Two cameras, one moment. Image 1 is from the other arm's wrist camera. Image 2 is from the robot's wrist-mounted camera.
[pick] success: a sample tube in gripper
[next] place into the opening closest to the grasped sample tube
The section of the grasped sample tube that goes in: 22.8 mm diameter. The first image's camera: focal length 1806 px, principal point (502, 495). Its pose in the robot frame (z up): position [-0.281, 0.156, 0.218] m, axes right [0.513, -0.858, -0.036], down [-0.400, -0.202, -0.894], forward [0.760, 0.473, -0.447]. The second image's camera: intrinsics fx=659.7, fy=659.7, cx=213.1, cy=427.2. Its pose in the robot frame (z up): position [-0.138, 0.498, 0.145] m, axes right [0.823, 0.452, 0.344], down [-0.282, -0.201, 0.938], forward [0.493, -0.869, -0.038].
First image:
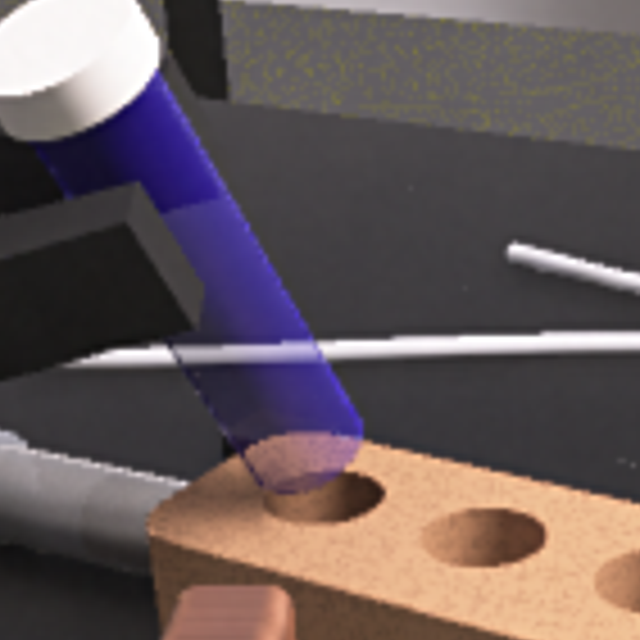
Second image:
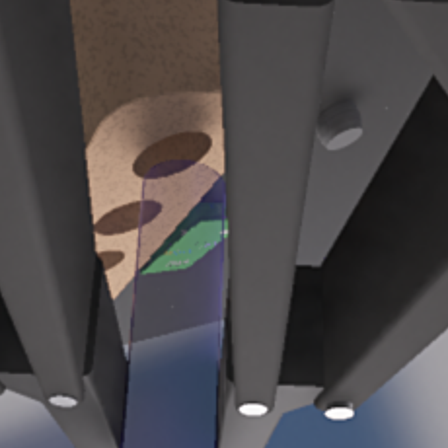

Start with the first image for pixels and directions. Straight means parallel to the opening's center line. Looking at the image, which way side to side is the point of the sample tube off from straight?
Right
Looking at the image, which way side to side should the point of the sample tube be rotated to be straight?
Left
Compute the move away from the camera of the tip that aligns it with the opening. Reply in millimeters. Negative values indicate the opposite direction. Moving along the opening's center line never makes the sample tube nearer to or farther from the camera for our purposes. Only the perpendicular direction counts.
-0.4
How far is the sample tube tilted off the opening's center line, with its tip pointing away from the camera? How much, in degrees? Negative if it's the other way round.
+19
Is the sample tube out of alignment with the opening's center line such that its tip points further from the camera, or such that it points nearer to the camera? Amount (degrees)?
further, 19°
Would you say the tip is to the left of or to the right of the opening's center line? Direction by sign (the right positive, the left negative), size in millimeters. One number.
-2.0
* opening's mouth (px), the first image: (323, 497)
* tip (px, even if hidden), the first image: (309, 451)
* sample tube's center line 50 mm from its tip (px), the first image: (191, 261)
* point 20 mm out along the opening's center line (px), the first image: (315, 401)
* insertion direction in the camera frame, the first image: [0.04, 0.89, 0.45]
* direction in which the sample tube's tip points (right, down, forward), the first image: [0.33, 0.63, 0.71]
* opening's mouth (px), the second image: (172, 156)
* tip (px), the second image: (184, 185)
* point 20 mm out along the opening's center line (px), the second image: (197, 223)
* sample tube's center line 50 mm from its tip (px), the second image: (174, 352)
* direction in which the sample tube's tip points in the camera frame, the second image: [0.04, -0.95, 0.32]
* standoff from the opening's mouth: 9.7 mm
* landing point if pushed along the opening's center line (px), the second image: (172, 152)
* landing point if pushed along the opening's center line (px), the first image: (313, 497)
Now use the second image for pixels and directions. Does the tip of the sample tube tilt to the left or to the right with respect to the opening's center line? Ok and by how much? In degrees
right, 20°
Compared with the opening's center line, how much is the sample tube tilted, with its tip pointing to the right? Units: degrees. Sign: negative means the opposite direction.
+20
